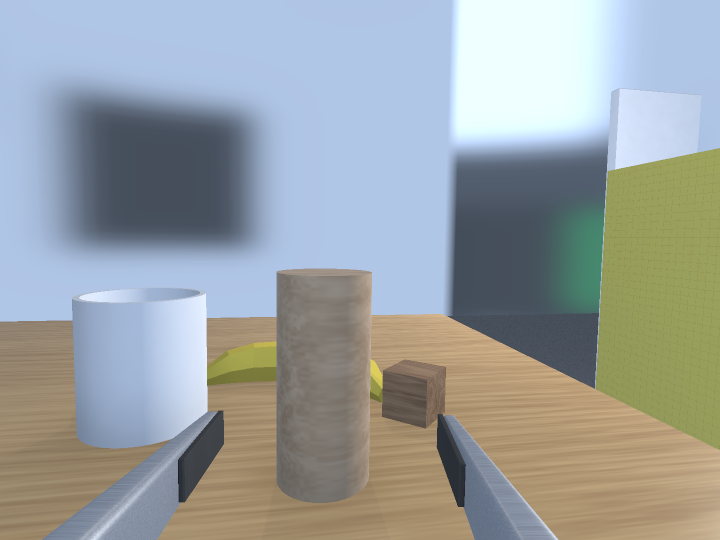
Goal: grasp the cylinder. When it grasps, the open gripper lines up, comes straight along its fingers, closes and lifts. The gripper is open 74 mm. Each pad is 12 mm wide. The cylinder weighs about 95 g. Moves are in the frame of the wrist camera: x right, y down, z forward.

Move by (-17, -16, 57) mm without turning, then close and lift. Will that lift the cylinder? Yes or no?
Yes

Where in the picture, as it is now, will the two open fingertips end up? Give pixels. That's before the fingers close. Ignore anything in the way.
(225, 351) and (379, 353)

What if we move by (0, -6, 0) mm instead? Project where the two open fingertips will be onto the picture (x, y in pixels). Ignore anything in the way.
(224, 410) and (436, 413)

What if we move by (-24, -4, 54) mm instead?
(209, 376) and (365, 378)

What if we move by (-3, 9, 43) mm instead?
(246, 412) and (411, 415)

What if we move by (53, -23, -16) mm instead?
(376, 370) and (615, 374)

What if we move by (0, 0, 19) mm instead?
(239, 409) and (428, 412)

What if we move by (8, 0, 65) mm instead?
(281, 379) and (429, 381)

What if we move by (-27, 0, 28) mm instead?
(180, 402) and (359, 404)

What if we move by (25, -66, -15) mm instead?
(288, 233) and (525, 236)
